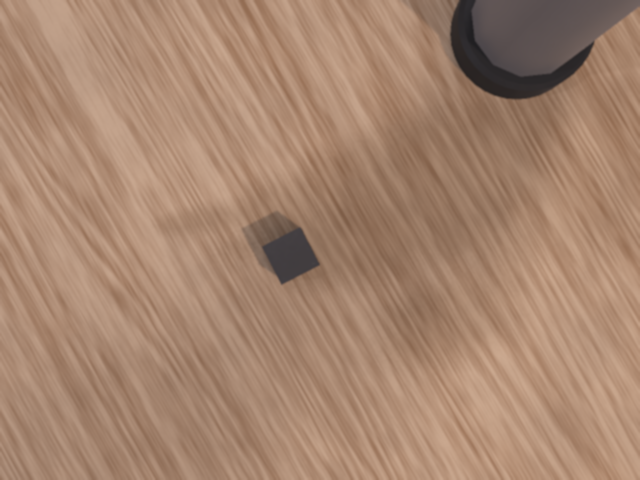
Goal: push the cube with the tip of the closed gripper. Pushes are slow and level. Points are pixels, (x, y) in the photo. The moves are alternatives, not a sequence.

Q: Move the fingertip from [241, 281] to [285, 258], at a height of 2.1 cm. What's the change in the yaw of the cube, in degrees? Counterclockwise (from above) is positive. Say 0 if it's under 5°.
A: 0

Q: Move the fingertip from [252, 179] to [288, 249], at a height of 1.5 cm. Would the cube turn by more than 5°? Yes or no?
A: No

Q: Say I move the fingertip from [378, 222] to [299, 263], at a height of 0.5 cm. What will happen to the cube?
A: It slides, and turns clockwise by about 35° (seen from above).

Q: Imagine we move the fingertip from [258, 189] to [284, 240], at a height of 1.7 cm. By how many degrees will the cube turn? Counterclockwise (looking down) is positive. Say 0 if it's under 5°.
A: 0

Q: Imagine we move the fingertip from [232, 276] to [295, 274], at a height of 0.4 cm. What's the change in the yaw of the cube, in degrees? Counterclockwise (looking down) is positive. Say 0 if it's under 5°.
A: 42

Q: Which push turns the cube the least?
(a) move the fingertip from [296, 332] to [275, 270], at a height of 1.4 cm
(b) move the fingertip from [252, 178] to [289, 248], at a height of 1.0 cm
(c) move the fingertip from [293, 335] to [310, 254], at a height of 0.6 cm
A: (b)

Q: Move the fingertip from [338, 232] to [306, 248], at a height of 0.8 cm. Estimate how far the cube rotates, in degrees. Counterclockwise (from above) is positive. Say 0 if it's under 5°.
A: 0

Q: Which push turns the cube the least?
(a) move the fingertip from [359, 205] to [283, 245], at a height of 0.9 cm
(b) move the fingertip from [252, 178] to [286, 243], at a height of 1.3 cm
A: (b)

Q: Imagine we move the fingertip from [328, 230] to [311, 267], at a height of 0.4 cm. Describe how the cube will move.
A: It slides, and turns clockwise by about 40° (seen from above).

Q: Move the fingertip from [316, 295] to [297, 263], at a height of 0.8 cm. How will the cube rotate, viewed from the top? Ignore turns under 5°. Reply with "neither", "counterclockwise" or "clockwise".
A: neither
